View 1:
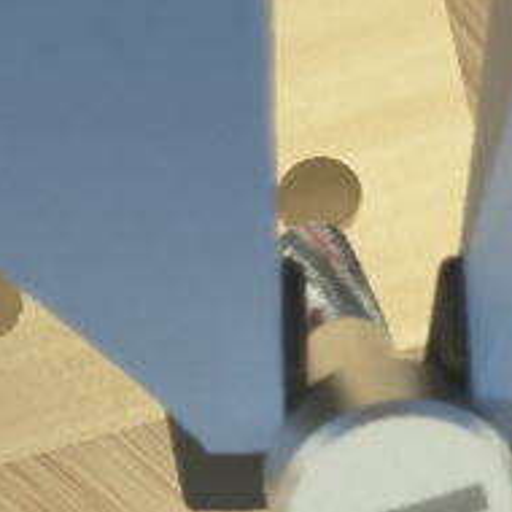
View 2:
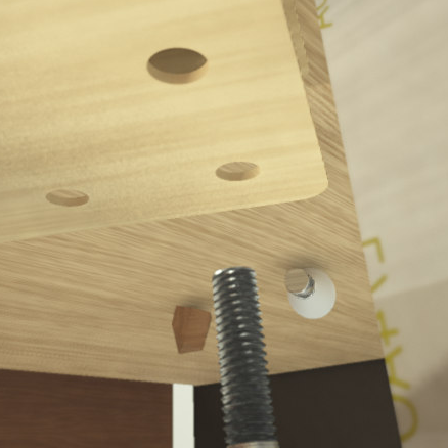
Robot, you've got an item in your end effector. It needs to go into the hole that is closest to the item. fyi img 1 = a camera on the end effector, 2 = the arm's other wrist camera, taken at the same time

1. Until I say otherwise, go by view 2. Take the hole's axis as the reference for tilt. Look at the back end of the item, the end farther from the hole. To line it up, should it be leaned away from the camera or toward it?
Away

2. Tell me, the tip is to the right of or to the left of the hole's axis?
left

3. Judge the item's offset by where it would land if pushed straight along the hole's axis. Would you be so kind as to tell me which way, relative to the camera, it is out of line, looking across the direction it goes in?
Toward the camera

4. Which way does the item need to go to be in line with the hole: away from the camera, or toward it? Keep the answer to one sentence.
It needs to go away from the camera.

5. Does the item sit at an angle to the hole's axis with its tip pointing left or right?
left

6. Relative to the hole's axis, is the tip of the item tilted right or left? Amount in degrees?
left, 3°
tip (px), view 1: (311, 262)
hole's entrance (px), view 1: (319, 199)
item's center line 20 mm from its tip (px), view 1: (338, 340)
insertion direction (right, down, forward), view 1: [-0.06, -0.54, 0.84]
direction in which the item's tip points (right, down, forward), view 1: [-0.10, -0.46, 0.88]
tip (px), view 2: (233, 273)
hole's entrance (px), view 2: (237, 171)
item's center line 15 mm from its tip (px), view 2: (243, 367)
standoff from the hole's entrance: 20.2 mm
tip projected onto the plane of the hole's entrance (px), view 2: (227, 167)
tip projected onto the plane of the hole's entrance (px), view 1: (298, 182)

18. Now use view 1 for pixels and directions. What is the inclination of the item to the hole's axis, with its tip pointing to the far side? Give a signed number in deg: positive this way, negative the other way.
5

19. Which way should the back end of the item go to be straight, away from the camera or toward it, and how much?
Away from the camera, 5 degrees.
